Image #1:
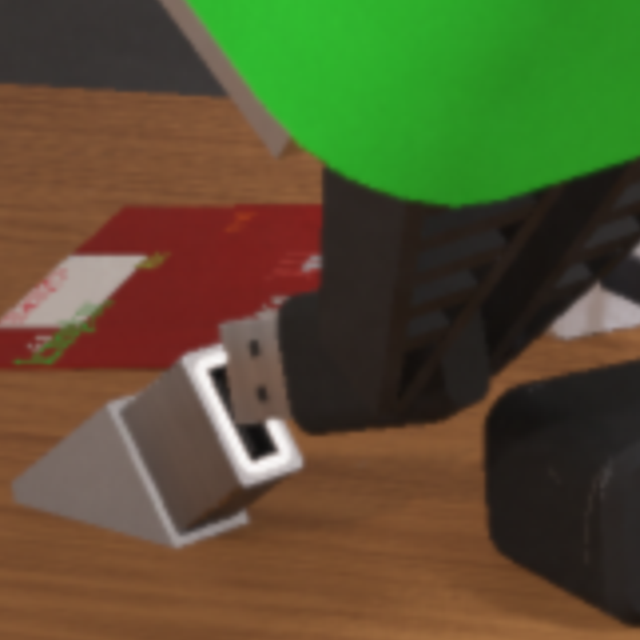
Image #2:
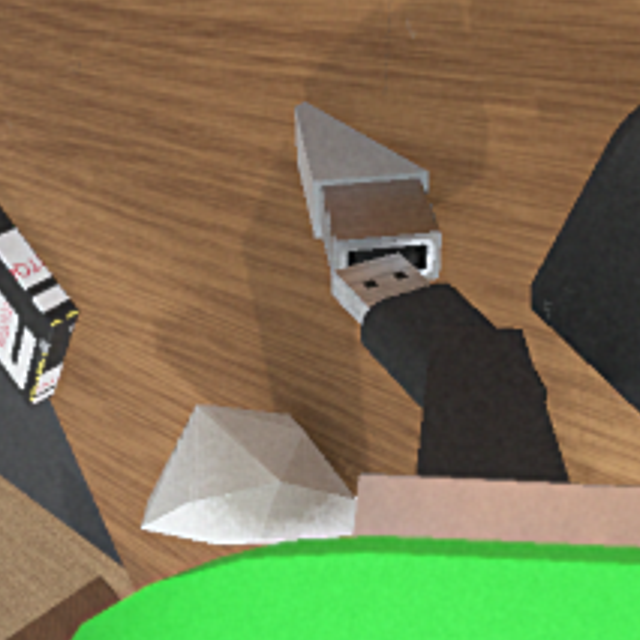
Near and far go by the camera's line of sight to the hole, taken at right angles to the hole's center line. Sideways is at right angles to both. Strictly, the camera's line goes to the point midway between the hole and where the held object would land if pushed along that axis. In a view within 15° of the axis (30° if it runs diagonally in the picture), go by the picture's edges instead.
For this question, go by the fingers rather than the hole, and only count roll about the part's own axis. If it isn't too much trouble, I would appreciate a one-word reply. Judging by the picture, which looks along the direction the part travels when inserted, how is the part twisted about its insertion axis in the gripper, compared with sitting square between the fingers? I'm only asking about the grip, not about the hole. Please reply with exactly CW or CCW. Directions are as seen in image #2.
CW
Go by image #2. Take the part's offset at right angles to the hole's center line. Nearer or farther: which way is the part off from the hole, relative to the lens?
Nearer
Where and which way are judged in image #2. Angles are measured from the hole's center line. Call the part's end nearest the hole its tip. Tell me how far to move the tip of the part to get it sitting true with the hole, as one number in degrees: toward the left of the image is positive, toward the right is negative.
-21°
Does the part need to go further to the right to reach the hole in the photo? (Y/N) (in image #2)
Y
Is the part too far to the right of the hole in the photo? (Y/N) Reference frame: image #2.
N
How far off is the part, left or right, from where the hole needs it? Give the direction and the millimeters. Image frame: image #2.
3.8 mm left
